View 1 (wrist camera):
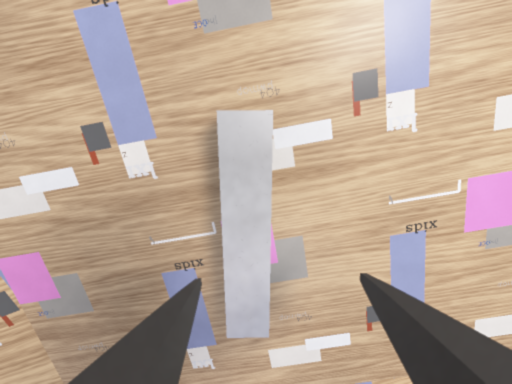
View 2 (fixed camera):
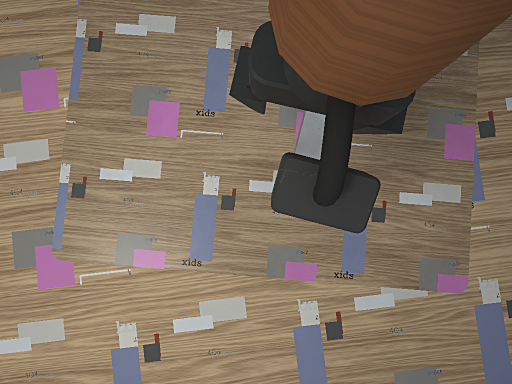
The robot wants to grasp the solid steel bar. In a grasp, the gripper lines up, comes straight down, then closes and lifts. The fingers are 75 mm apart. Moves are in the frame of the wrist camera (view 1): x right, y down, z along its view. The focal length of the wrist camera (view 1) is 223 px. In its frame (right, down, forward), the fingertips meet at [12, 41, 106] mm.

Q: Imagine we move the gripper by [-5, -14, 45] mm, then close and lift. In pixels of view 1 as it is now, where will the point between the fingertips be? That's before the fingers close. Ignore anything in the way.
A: [265, 232]

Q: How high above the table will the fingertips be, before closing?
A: 8 mm

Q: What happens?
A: It's held firmly, and lifts cleanly.

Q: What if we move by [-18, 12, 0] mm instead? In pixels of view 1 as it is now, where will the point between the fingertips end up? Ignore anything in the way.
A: [243, 303]
